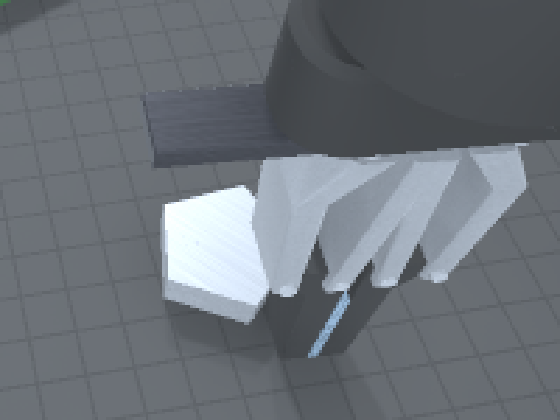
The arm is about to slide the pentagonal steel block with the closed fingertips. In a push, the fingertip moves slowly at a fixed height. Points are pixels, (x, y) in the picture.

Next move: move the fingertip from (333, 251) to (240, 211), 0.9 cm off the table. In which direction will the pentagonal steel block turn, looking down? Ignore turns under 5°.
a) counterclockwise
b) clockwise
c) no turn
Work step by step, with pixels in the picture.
In the picture, it goes mostly left.
The center of mass is at (223, 252).
The push's line passes above the center of mass.
Pushing left, above the center of mass, turns it counterclockwise.
Answer: a
